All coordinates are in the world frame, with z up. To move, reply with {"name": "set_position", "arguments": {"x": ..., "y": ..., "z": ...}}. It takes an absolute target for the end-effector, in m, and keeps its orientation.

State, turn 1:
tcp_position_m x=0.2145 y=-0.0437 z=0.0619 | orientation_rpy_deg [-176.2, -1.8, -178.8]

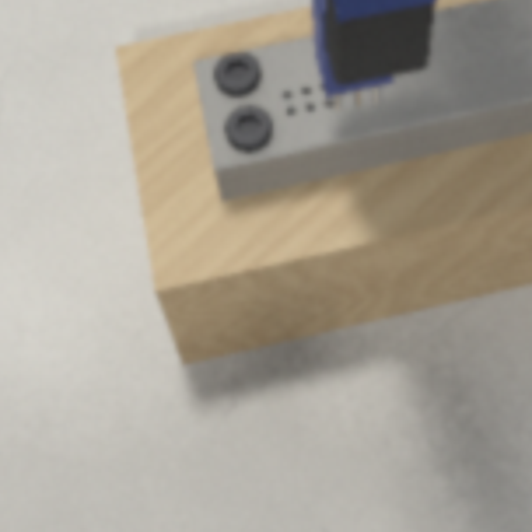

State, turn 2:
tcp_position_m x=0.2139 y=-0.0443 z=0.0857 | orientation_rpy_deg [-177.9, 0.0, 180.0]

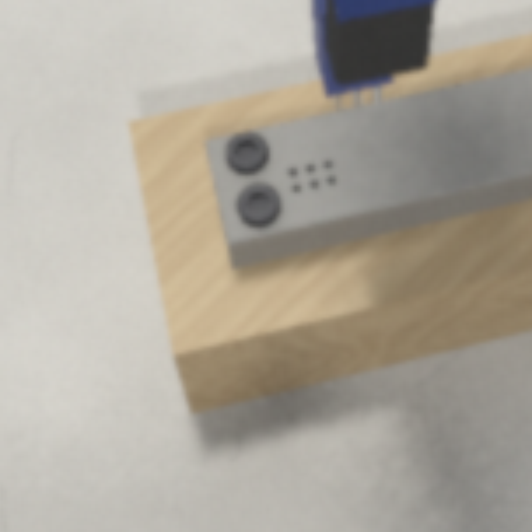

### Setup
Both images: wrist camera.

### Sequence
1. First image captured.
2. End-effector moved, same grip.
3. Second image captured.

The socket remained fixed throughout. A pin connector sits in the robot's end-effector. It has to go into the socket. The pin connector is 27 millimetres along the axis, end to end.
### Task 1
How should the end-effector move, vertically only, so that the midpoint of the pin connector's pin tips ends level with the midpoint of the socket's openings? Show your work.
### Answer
Now at x=0.2139 y=-0.0443 z=0.0857
Move by x=0.0000 y=0.0000 z=-0.0302
x: 0.2139 + 0.0000 = 0.2139
y: -0.0443 + 0.0000 = -0.0443
z: 0.0857 - 0.0302 = 0.0555
=> {"name": "set_position", "arguments": {"x": 0.2139, "y": -0.0443, "z": 0.0555}}
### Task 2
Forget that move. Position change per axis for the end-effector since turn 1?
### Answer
x=-0.0006 y=-0.0006 z=0.0238
